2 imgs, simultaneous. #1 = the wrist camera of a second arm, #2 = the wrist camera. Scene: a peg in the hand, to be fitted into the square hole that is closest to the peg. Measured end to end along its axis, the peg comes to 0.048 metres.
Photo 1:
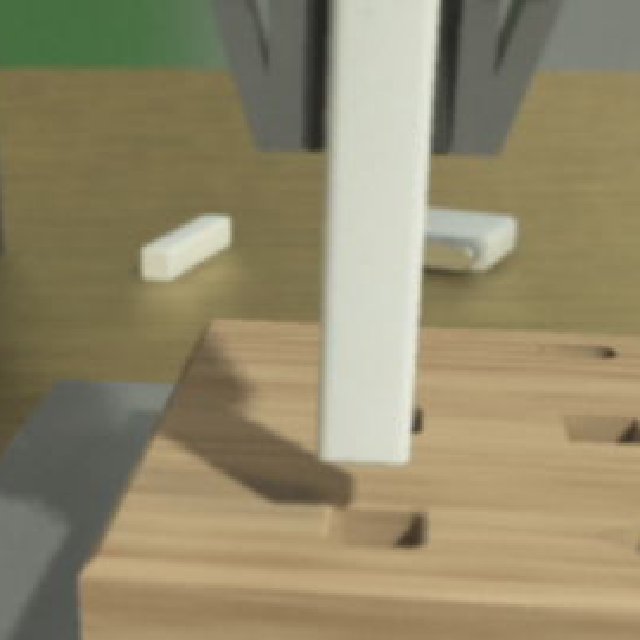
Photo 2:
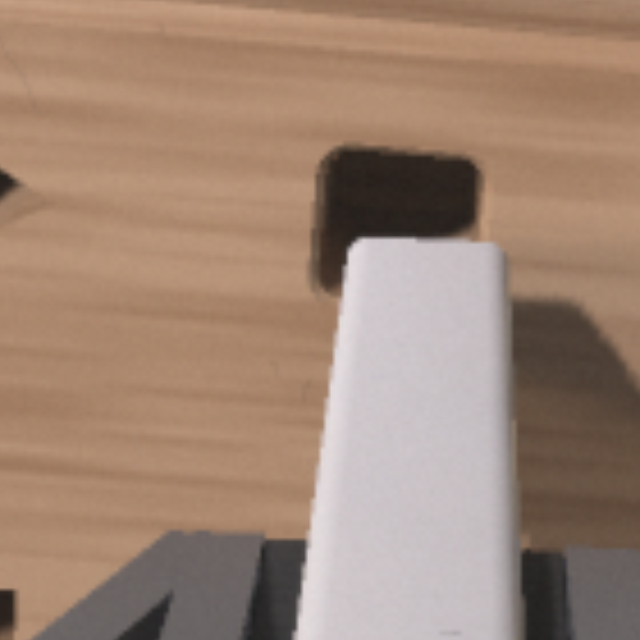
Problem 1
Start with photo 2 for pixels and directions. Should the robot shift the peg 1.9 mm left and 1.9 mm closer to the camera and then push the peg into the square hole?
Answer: Not yet. Twist the peg 2 degrees clockwise, as seen from its rear end. Then make that move, and slide it straight in.
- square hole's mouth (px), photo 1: (375, 523)
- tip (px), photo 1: (361, 448)
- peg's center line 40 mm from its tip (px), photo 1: (381, 47)
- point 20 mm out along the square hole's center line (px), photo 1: (385, 343)
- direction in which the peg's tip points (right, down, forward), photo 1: [-0.01, 0.90, 0.43]
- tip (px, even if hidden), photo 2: (425, 311)
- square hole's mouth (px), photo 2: (400, 232)
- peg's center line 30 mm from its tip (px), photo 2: (413, 570)
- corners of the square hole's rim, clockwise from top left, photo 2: (327, 150), (486, 163), (472, 312), (315, 299)
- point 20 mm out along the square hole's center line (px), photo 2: (389, 369)
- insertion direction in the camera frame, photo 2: [-0.01, -0.22, 0.98]
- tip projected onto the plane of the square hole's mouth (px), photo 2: (428, 261)
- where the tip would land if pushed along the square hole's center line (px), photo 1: (358, 515)
